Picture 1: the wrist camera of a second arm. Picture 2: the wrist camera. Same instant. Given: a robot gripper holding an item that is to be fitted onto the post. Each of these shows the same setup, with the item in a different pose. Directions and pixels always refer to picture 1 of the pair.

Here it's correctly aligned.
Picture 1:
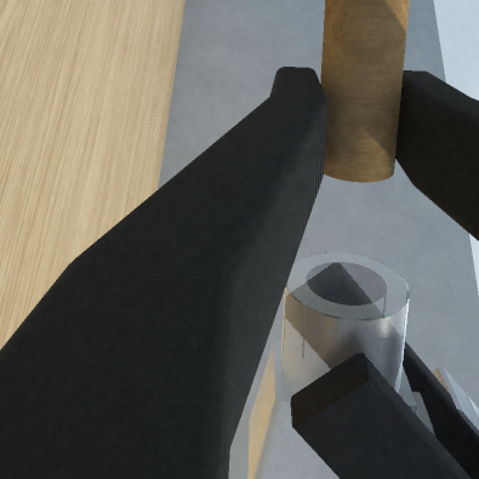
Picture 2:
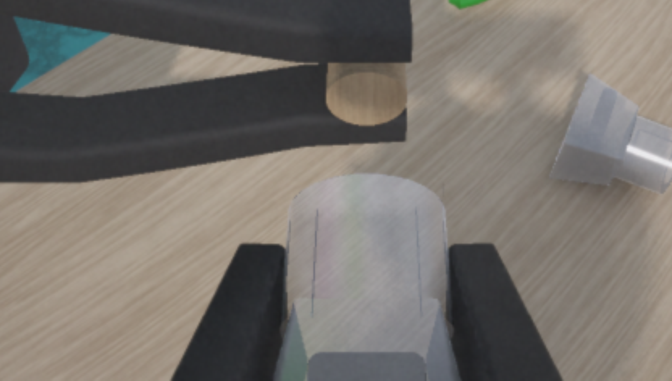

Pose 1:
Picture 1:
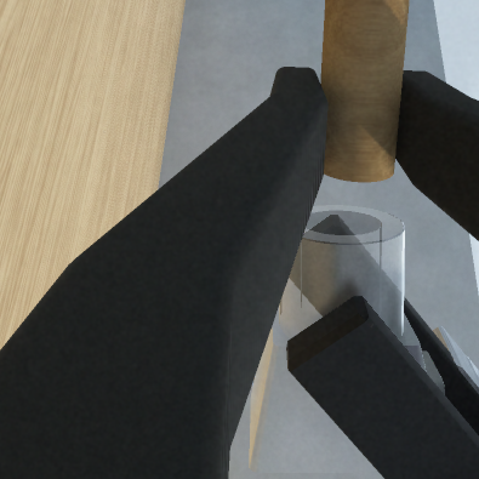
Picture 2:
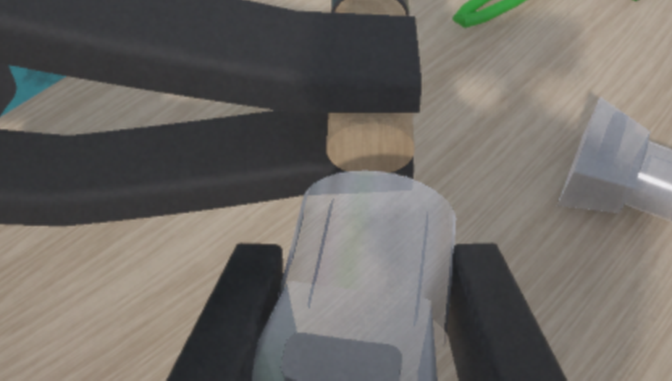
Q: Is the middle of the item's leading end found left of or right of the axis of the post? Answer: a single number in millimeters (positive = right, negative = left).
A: -2.2
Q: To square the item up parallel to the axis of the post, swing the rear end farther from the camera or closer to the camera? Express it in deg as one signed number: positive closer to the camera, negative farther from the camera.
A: -8
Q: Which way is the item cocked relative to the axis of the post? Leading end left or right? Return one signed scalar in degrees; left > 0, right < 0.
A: 4
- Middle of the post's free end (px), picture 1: (354, 167)
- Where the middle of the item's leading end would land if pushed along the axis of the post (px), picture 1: (344, 165)
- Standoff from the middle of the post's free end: 13.7 mm

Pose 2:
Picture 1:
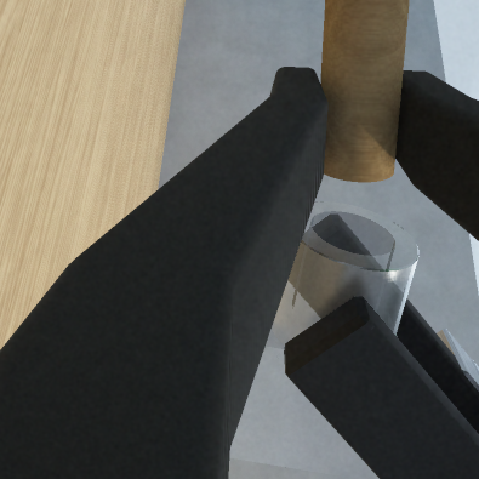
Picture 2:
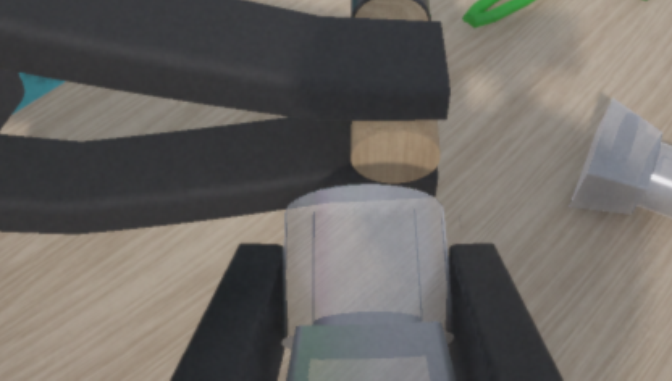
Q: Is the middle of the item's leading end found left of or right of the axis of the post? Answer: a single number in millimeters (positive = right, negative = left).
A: 0.6
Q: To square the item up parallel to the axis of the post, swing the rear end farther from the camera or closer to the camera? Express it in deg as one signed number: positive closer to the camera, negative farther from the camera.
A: 0
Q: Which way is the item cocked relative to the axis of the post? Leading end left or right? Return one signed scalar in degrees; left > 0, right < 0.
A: -9
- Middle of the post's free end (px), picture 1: (354, 167)
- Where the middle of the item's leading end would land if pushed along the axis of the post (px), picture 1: (356, 177)
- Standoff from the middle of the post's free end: 12.4 mm

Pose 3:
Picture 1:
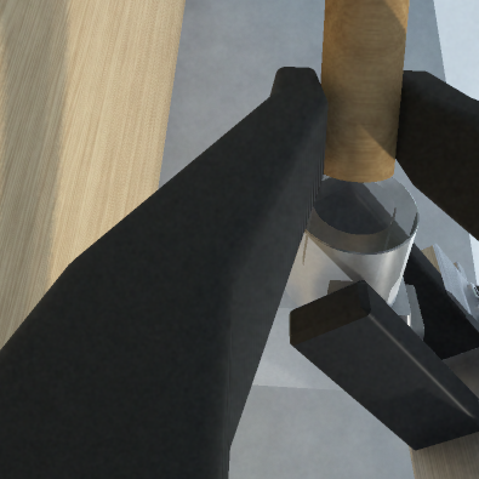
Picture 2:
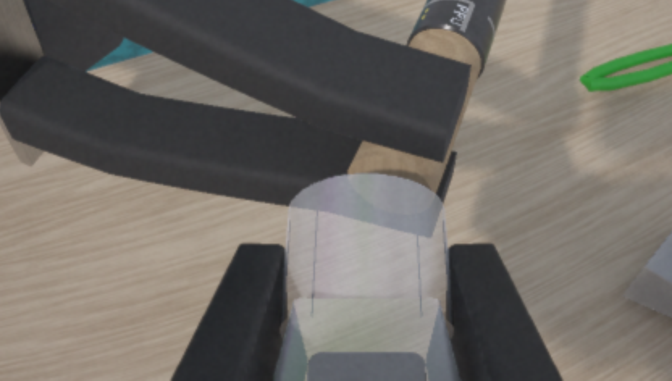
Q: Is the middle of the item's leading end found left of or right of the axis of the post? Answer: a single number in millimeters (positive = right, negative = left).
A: 0.4
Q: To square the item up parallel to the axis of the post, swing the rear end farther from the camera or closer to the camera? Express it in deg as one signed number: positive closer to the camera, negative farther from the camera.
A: 20
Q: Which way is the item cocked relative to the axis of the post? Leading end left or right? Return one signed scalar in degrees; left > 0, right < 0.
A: -6
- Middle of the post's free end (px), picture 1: (354, 167)
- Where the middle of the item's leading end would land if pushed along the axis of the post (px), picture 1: (356, 170)
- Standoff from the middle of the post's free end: 7.6 mm
